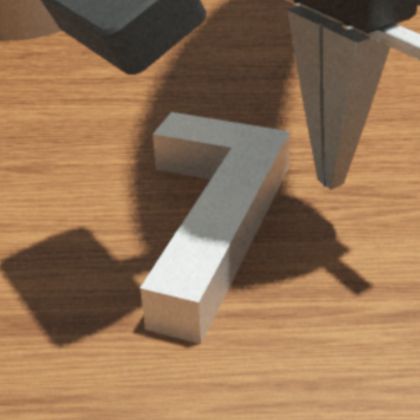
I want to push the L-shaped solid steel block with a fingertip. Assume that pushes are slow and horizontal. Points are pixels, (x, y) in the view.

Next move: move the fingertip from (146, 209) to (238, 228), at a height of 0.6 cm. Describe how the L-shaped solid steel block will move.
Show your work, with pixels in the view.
In the view, it goes mostly right.
The center of mass is at (220, 197). Projected to the push's height, it's at (220, 206).
The push's line passes below the center of mass.
Pushing right, below the center of mass, turns it counterclockwise.
Answer: It slides, and turns counterclockwise by about 20° (seen from above).
